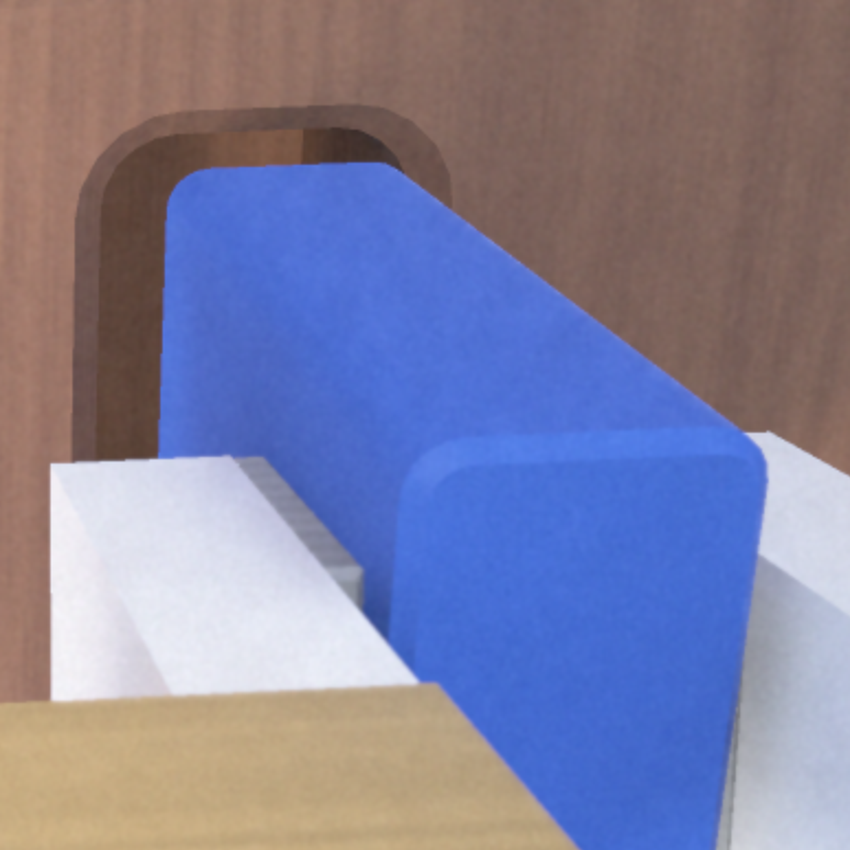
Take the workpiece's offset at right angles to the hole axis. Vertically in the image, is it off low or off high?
High
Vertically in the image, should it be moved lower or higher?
Lower
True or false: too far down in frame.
False
